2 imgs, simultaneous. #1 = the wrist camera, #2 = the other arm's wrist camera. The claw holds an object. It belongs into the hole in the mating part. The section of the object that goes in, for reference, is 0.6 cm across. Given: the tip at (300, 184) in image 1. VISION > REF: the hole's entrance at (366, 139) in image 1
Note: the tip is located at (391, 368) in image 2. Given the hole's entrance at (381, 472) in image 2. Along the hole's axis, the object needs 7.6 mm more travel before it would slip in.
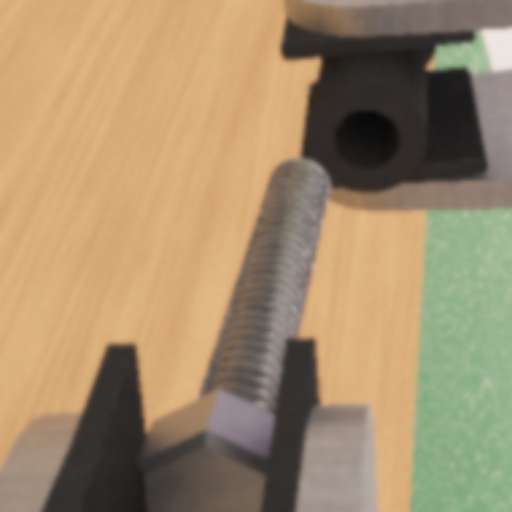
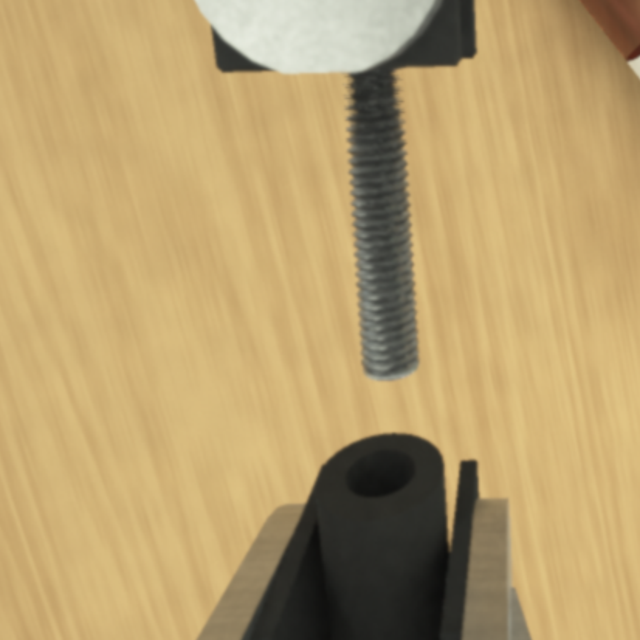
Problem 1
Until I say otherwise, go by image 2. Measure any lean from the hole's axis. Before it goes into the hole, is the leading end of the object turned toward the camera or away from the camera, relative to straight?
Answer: toward
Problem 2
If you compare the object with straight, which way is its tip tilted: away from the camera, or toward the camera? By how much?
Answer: Toward the camera, 3 degrees
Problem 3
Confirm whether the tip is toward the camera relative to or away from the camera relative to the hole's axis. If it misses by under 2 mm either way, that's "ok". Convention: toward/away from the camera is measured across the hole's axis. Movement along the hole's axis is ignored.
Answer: away
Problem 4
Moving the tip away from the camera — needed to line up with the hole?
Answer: no
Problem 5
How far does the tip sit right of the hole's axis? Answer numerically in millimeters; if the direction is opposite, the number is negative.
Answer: 1.8
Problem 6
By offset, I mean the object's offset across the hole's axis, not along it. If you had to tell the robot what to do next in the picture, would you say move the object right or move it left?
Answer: I'd say move it left.
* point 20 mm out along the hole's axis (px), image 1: (354, 269)
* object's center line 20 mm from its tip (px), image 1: (258, 336)
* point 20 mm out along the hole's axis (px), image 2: (364, 276)
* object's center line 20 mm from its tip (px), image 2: (379, 177)
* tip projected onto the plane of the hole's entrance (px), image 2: (396, 434)
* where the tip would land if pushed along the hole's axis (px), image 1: (308, 140)
